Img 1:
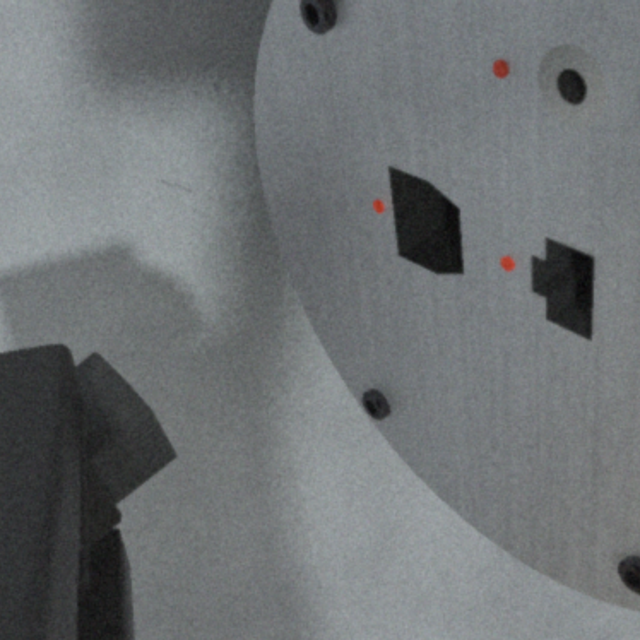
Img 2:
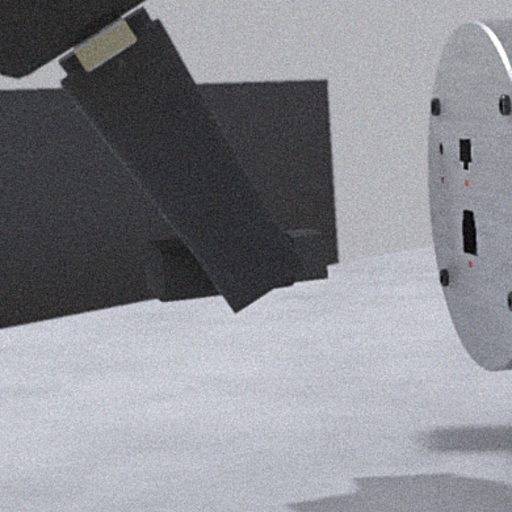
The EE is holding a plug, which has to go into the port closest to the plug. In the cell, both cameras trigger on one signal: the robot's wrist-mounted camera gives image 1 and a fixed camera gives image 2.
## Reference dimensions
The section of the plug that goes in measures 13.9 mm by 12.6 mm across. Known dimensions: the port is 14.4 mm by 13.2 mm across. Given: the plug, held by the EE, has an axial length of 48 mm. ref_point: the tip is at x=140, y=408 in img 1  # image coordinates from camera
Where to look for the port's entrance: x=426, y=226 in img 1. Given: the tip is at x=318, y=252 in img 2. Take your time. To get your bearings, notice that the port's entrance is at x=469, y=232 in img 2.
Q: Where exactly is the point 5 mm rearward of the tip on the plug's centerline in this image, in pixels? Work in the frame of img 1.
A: x=109, y=431
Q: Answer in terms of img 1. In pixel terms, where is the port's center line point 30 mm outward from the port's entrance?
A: x=246, y=336
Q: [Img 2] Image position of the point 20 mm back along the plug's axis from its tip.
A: x=252, y=260
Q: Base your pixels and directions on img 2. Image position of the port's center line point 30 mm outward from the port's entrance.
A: x=370, y=239
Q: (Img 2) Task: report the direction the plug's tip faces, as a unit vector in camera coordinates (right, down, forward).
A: [0.90, -0.14, 0.42]
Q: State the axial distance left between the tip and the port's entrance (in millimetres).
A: 46
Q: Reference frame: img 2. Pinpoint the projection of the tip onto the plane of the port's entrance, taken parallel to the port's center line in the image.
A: x=472, y=240
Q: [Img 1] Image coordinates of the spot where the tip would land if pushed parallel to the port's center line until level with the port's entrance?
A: x=416, y=239
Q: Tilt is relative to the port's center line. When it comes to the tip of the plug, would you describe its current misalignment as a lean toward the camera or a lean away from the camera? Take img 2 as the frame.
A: Away
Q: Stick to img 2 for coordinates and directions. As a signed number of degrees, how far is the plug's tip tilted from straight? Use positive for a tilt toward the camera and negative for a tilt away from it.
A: -10°
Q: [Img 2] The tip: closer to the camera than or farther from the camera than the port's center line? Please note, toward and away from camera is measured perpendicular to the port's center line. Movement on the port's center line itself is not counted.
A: closer
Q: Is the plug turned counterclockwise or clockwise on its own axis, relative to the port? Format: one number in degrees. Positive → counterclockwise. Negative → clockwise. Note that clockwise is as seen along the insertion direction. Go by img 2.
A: -6
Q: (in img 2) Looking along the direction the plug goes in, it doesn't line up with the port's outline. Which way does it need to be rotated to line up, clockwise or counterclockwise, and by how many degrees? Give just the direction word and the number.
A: counterclockwise 6
